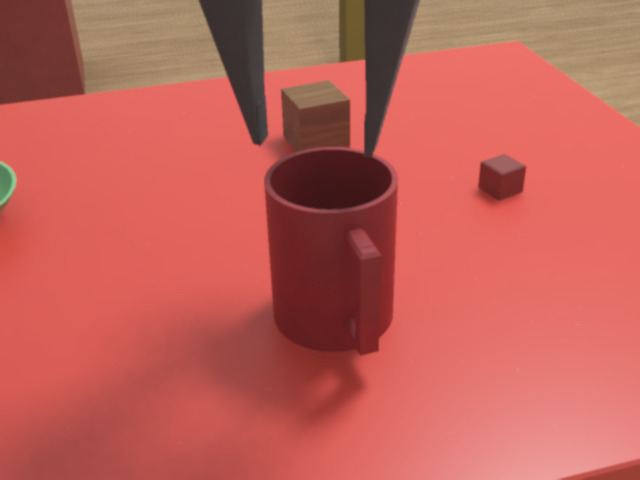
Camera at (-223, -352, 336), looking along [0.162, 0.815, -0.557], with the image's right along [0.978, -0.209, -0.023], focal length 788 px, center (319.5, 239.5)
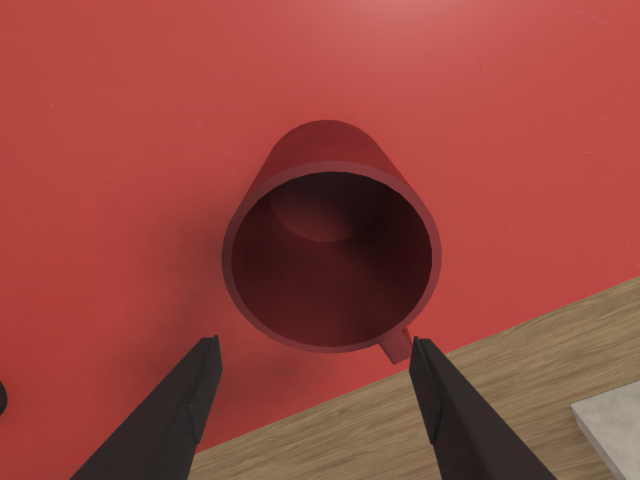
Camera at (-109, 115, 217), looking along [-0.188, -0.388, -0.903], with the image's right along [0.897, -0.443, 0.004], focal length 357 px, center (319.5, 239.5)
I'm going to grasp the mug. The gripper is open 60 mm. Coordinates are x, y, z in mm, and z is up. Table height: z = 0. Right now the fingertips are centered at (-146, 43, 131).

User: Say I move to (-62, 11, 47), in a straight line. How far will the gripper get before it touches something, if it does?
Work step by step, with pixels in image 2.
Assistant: Path of the gripper's tip: (316, 353) to (490, 223)
Height above the table: 131 mm to 47 mm
After 96 mm, a finger hits the mug at (412, 309).
Answer: About 96 mm

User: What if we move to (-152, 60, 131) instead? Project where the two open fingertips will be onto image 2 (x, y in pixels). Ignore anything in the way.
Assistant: (173, 319) and (373, 321)

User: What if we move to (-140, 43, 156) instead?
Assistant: (216, 417) and (458, 418)
